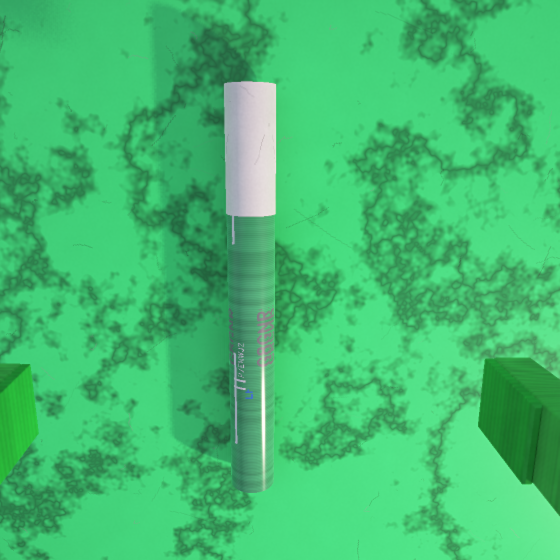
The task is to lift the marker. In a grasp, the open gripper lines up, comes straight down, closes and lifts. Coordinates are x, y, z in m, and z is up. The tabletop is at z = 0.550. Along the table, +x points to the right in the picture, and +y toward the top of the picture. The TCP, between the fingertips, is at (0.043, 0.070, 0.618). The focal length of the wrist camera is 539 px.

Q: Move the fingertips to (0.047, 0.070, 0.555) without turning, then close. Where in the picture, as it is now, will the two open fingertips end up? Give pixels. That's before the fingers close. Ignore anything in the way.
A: (119, 314) and (420, 311)

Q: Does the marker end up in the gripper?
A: Yes
